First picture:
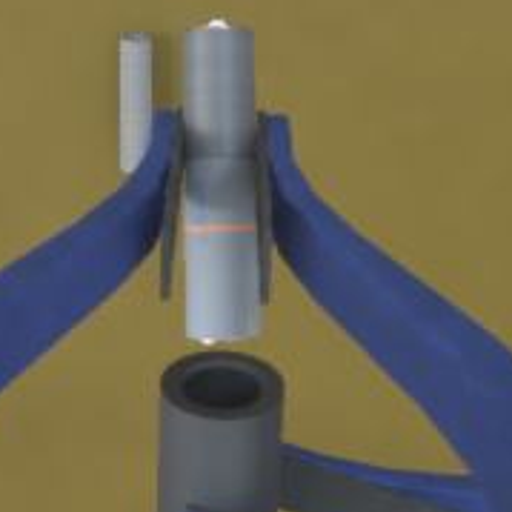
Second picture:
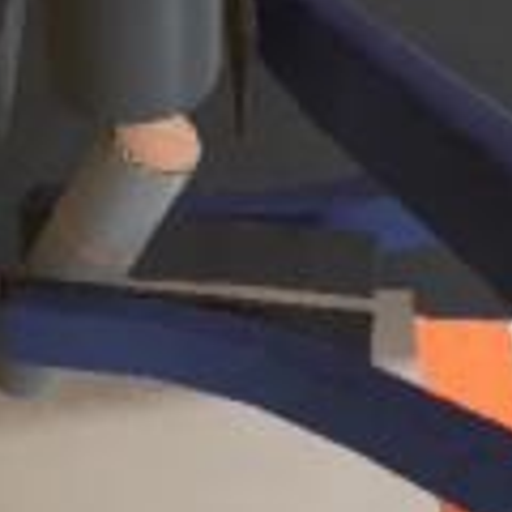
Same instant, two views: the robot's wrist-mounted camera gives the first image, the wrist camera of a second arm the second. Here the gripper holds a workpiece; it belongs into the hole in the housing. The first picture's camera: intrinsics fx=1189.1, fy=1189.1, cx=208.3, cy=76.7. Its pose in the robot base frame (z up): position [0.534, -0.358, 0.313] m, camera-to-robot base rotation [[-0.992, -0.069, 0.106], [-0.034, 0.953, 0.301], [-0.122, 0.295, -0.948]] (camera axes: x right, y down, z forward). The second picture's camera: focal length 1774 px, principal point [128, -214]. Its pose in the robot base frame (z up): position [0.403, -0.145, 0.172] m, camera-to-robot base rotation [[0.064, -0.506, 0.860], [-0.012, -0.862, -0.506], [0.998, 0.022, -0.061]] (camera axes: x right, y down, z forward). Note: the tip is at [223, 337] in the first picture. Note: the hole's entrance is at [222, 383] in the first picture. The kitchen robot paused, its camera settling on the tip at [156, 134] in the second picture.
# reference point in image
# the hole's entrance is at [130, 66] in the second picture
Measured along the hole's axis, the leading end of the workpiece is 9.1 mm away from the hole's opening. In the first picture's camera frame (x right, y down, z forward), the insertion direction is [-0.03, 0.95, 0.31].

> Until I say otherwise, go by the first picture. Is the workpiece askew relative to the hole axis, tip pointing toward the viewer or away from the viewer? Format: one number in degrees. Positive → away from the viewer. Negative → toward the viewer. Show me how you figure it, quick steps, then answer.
If it were straight, the workpiece would be seen about 60° from end-on
It's seen about 84° from end-on
Its rear end leans 84 - 60 = 24° away from the viewer, so its tip points toward the viewer
Answer: -24
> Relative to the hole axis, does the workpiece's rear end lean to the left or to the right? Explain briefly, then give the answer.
Tip at [223, 337]
30 mm back along its center line: [219, 126]
If it were straight, that would be at [231, 140]
The difference has a component of 12.8 px to the left
At about 7.18 px/mm, that's 12.8 / 7.18 = 1.8 mm
Its rear end leans asin(1.8 / 30) = 3° that way, so its tip points to the right
Answer: Left
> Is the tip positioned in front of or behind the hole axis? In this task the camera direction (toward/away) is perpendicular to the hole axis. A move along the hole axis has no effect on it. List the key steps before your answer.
The first picture: tip at [223, 337], hole at [222, 383]
The second picture: tip at [156, 134], hole at [130, 66]
Let g be the gap along the axis, d the offset away from the first picture's camera, and s the offset to the right in the first picture
s ≈ -0.2 mm
In the first picture it looks 6.3 mm out along the axis: 0.84 g + 0.54 d = 6.3
In the second picture it looks 2.6 mm across the axis (right is positive): -0.99 d - 0.17 s = 2.6
Solving: g = 9.2 mm, d = -2.6 mm
Answer: In front
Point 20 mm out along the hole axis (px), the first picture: [227, 260]
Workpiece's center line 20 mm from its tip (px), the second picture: [88, 244]
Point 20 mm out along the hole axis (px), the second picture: [134, 209]
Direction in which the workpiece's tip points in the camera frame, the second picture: [0.37, -0.73, -0.57]
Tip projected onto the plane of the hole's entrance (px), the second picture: [155, 67]
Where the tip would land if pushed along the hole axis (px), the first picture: [220, 393]
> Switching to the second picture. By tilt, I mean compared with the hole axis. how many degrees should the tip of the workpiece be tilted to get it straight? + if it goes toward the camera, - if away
-8°
